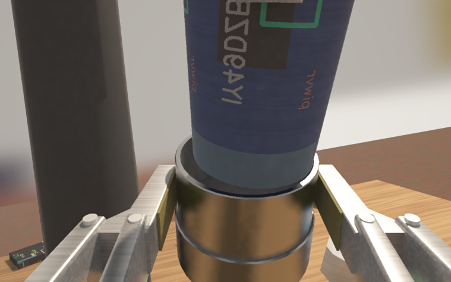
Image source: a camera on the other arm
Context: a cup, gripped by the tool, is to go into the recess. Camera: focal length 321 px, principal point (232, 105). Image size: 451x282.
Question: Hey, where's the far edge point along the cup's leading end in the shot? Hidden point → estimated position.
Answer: (253, 125)

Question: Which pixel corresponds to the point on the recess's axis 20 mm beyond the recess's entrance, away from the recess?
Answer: (248, 112)

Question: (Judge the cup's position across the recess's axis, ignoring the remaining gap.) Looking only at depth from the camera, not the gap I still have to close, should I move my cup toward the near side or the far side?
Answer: Toward the far side.

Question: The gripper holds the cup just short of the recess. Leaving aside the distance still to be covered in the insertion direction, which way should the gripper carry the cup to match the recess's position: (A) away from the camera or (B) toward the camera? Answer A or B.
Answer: A

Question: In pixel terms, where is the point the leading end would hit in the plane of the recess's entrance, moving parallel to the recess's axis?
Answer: (251, 173)

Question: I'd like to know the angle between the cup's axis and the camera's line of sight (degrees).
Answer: 59.2 deg

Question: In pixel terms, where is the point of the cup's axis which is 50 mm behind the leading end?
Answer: (264, 23)

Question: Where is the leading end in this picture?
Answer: (252, 151)

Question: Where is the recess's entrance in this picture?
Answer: (246, 152)
